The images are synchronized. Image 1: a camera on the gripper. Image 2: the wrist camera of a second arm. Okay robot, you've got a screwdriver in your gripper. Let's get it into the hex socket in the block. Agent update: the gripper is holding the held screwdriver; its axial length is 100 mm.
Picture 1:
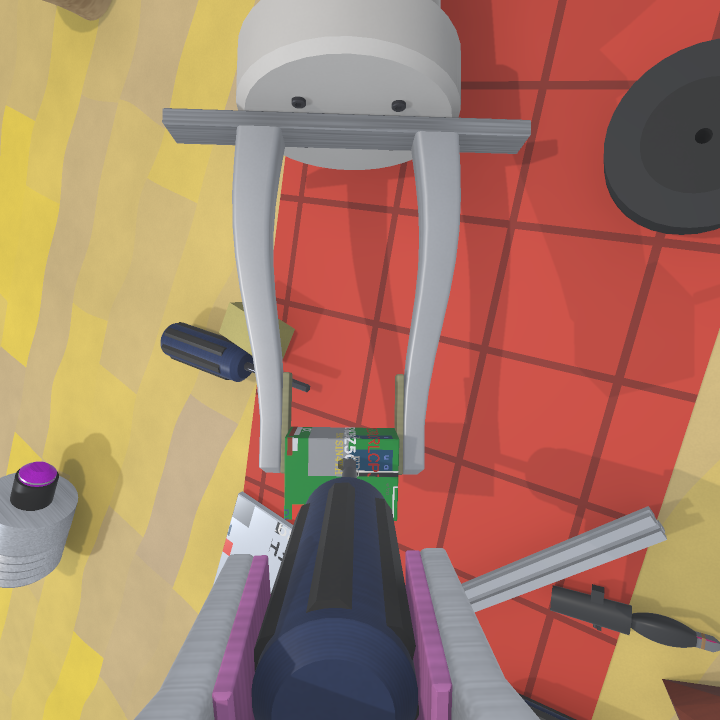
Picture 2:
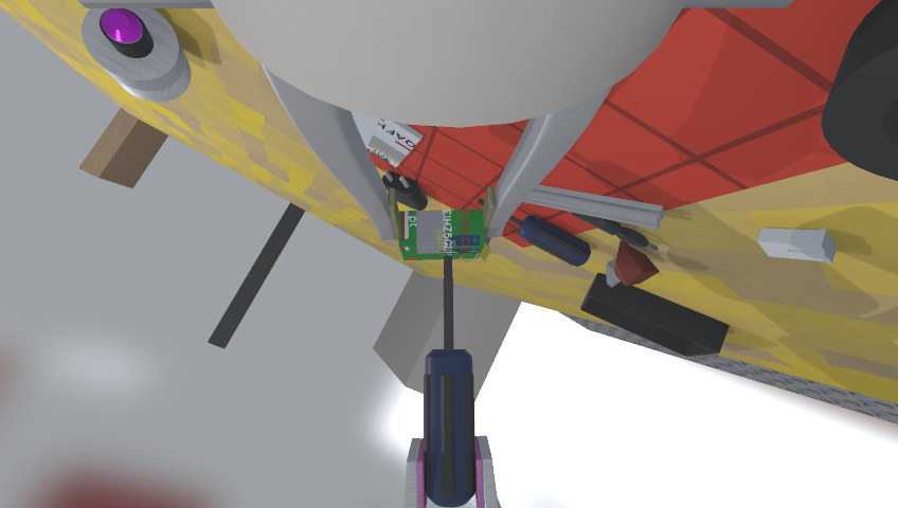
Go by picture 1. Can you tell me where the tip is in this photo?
[350, 464]
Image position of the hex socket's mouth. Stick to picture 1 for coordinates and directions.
[344, 464]
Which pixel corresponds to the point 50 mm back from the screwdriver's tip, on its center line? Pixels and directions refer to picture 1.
[345, 530]
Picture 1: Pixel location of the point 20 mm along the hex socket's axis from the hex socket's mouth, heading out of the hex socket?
[343, 485]
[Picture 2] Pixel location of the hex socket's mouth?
[443, 251]
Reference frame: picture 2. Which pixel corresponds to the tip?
[447, 256]
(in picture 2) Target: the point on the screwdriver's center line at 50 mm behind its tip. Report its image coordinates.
[449, 370]
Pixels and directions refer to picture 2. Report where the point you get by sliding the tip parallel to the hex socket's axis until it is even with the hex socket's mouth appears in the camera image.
[447, 250]
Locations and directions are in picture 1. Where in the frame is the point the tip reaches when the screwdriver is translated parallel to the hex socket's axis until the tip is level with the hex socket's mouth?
[350, 461]
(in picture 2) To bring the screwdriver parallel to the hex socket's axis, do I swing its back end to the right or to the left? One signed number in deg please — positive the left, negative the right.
-1.4
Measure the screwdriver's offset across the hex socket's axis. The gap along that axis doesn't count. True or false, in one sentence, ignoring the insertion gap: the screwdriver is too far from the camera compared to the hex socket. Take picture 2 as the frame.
False, it is not too far from the camera.
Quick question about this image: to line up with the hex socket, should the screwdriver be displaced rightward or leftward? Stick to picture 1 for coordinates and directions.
It should be displaced leftward.
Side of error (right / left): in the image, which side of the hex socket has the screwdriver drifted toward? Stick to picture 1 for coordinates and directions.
Right
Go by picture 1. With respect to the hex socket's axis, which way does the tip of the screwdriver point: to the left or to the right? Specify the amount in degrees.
right, 1.4°
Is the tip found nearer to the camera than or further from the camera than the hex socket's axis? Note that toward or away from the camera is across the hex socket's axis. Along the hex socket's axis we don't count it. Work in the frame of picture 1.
nearer
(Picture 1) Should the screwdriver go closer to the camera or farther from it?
Farther
